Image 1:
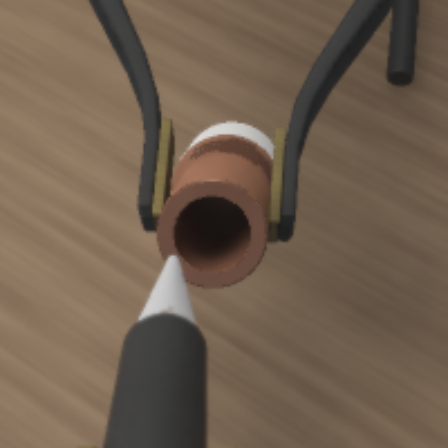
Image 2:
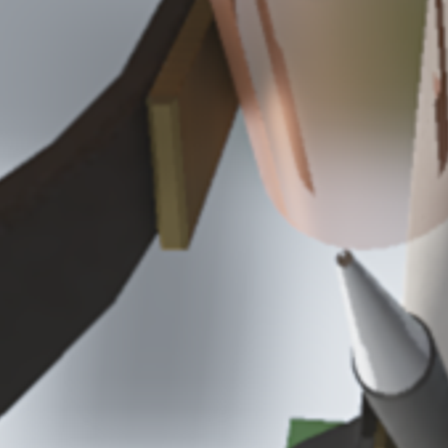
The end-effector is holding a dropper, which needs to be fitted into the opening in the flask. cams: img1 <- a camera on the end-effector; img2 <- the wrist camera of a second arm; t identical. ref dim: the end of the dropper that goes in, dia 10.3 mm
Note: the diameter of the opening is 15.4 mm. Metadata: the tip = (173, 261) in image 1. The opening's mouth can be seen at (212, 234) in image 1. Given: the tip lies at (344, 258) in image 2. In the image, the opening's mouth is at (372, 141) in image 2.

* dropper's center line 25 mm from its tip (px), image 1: (168, 311)
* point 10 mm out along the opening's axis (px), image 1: (209, 244)
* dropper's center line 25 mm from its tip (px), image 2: (376, 321)
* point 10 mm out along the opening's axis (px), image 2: (379, 188)
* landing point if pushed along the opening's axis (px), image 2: (320, 142)
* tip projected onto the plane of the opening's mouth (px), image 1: (186, 232)
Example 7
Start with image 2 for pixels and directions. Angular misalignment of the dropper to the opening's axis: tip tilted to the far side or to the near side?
near side
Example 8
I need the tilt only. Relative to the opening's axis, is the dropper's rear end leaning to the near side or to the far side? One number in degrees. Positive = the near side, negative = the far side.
-4
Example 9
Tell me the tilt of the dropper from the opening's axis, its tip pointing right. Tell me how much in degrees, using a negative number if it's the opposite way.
-5
